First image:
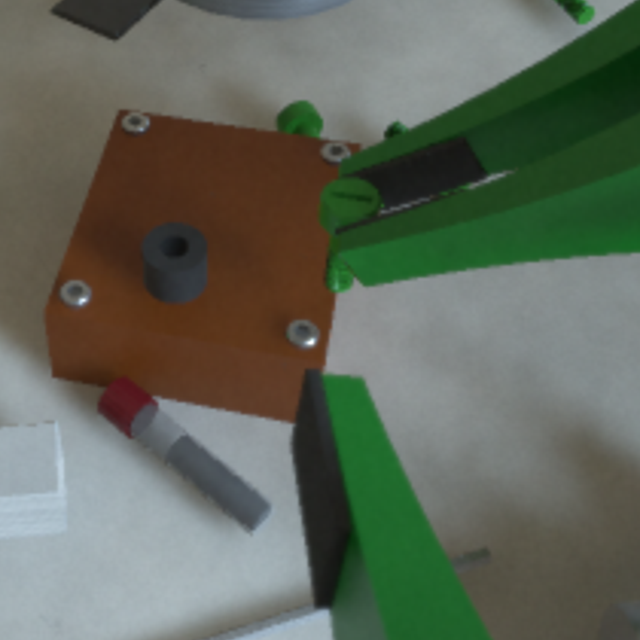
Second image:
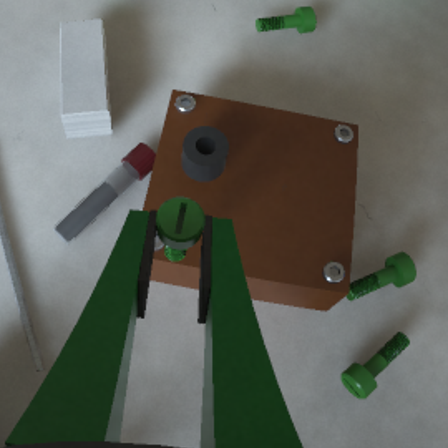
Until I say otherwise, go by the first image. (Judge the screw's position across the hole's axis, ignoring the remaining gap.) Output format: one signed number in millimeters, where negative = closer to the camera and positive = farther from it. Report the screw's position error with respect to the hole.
-6

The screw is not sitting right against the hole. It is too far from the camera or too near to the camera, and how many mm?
Too near to the camera, by 6 mm.

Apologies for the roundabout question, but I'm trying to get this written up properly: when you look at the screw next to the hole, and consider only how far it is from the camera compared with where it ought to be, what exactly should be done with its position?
Move it farther from the camera

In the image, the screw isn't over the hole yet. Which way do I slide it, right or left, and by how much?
Left, 34 mm
